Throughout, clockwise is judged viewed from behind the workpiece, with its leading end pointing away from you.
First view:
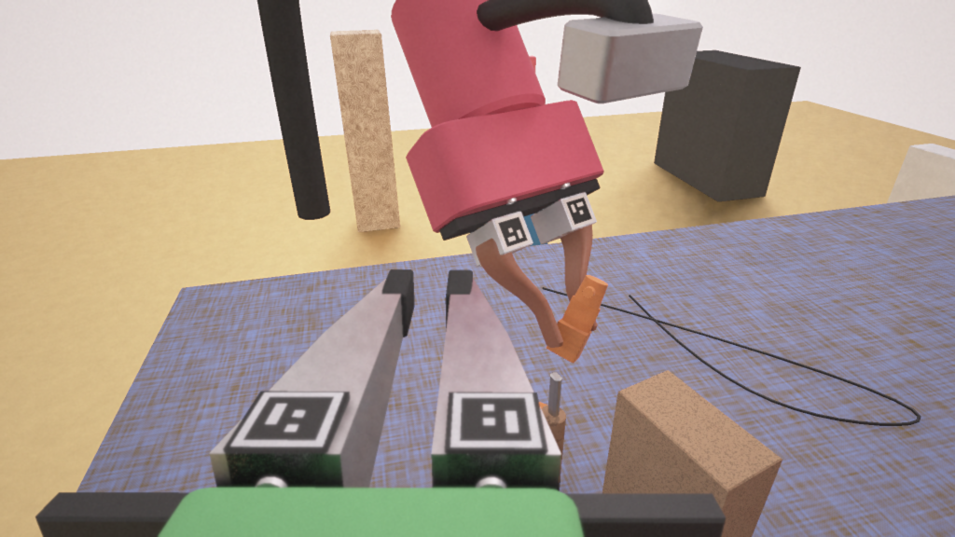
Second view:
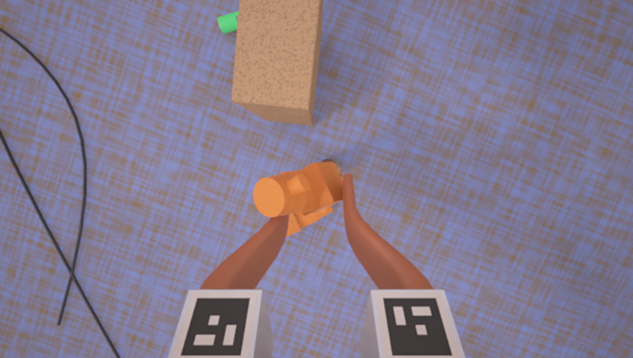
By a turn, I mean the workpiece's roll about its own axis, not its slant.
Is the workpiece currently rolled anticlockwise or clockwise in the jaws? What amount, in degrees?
27 degrees anticlockwise
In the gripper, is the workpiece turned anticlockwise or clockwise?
Anticlockwise
